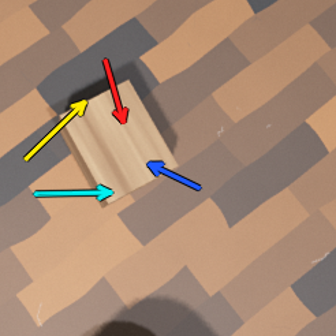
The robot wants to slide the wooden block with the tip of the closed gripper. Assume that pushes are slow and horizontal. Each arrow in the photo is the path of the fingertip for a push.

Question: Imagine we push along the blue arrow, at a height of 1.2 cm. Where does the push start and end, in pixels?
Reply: From (198, 187) to (149, 164)

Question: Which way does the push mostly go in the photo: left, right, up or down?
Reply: left

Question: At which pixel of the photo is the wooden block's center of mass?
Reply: (114, 146)

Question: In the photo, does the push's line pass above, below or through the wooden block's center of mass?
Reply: Through it

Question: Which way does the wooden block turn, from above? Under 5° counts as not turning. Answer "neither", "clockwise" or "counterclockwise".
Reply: neither
